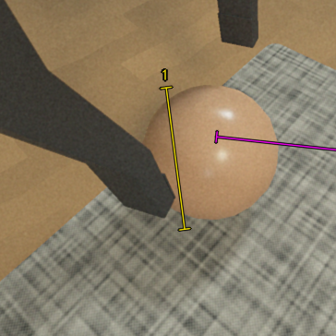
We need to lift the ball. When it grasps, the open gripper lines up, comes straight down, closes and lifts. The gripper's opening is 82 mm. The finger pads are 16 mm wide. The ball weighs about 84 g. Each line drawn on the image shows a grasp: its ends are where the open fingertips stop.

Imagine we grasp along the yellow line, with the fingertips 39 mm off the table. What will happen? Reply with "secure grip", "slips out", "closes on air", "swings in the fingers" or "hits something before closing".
secure grip
